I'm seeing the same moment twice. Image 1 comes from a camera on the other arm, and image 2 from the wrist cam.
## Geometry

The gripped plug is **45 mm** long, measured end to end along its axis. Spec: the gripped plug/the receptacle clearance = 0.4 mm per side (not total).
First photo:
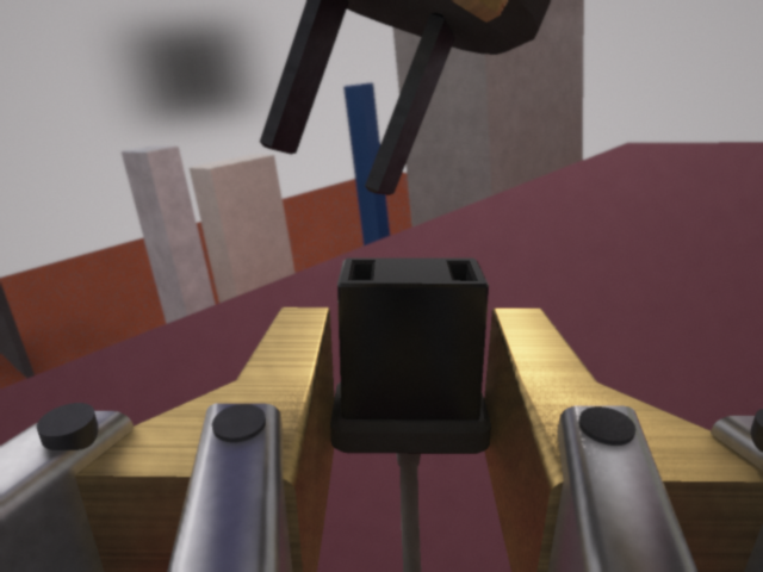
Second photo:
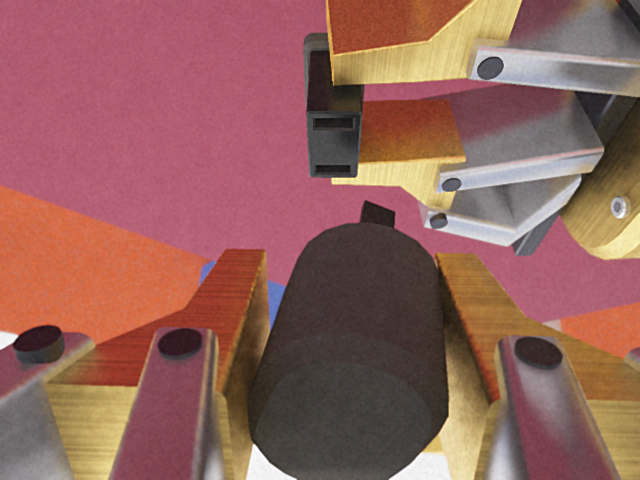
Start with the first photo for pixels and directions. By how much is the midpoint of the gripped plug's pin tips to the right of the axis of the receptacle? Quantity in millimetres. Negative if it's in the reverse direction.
-10
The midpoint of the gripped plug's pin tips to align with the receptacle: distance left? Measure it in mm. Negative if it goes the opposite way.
-10
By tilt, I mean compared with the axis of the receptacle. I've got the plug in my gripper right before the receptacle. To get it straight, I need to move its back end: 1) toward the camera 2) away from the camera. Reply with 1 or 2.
1
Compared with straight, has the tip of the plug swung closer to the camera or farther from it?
closer
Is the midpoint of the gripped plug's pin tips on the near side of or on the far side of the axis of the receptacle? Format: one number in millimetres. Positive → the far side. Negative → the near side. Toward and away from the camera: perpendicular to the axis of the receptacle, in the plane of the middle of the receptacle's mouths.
-6
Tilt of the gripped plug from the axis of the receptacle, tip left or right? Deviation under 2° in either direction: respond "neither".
Left
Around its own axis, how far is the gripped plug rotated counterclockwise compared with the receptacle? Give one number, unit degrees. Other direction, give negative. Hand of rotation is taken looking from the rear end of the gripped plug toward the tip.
-18
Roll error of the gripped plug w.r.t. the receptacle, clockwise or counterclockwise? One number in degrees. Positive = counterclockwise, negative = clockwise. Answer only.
-18
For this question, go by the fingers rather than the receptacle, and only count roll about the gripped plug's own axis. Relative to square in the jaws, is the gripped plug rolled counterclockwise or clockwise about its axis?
Clockwise
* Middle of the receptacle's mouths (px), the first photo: (411, 269)
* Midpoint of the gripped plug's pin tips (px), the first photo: (327, 171)
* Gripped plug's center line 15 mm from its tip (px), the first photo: (377, 33)
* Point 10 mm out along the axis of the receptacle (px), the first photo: (412, 192)
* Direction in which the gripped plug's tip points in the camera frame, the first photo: [-0.36, 0.91, 0.21]
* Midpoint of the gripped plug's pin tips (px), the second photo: (366, 232)
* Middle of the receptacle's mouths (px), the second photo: (333, 148)
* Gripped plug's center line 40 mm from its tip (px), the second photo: (342, 399)
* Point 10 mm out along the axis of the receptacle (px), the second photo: (333, 186)
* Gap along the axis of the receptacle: 14 mm
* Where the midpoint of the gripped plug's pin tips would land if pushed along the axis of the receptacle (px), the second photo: (364, 180)
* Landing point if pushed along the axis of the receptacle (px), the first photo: (331, 288)
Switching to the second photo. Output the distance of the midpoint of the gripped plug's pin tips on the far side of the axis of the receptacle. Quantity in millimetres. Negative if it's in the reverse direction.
10
